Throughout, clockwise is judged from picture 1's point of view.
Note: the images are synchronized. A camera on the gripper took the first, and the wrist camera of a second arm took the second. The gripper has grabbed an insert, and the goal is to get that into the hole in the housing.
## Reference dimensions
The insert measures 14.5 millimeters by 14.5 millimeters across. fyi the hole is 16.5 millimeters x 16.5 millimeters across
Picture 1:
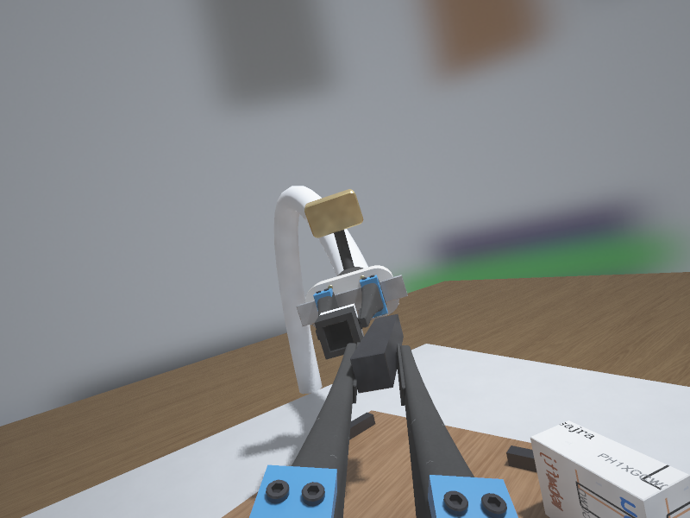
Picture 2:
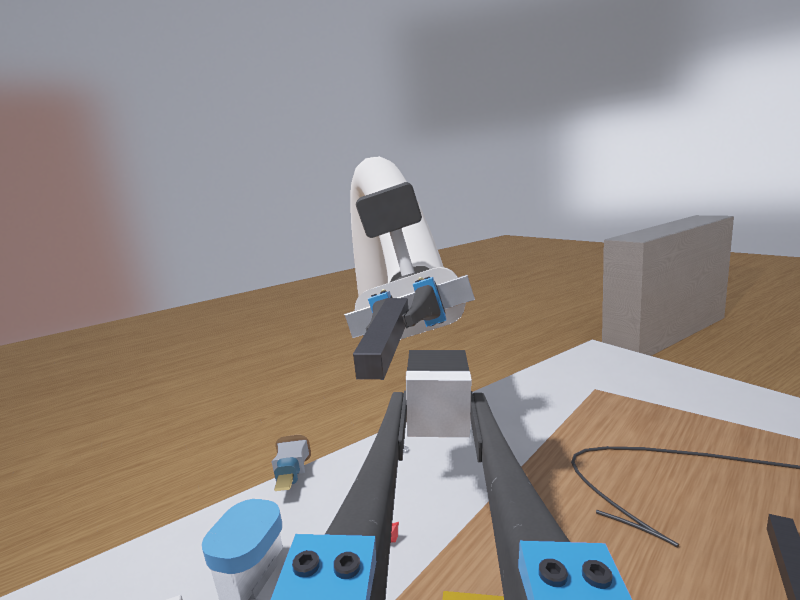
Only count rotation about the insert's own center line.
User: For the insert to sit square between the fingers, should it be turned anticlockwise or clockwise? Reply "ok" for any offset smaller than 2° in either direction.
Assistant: clockwise
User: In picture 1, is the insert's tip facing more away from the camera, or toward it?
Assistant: away
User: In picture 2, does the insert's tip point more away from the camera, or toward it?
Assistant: toward
